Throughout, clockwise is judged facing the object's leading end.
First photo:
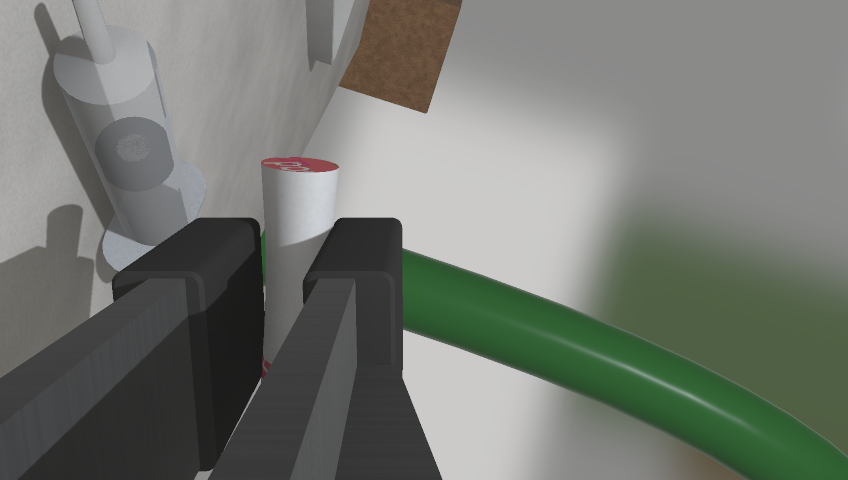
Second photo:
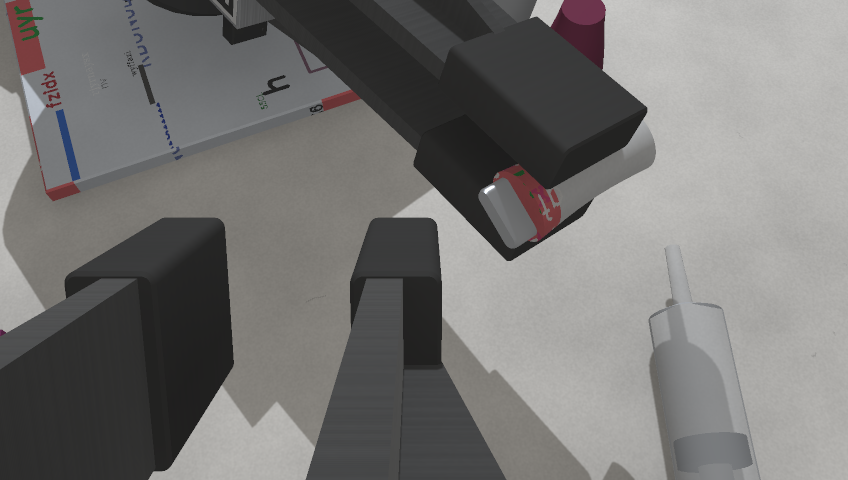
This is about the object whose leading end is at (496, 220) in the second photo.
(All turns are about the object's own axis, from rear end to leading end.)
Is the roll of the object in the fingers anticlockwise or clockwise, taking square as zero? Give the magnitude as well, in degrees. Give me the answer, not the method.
clockwise, 25°
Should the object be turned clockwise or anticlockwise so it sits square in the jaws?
anticlockwise
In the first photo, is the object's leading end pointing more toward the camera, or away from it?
away
